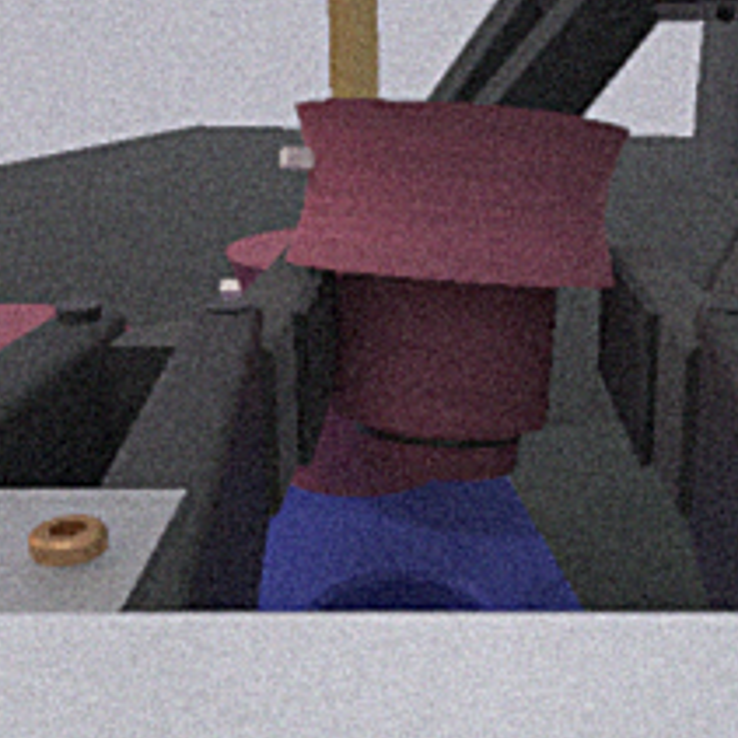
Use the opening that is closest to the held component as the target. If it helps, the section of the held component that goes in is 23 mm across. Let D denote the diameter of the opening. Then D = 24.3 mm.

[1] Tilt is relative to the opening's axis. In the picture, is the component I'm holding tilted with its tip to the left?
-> Yes

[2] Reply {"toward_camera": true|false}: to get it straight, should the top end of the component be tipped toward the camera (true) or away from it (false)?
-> {"toward_camera": true}

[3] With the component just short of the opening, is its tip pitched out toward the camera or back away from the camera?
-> Out toward the camera

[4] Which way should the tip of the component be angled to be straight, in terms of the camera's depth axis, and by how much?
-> Away from the camera, 10°

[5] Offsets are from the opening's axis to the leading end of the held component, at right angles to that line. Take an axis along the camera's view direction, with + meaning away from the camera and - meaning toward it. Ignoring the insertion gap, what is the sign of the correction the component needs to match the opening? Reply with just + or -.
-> -

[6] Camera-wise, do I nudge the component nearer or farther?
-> nearer

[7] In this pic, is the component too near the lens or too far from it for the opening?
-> Too far

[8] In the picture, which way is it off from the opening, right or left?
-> right

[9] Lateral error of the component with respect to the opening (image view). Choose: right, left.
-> Right
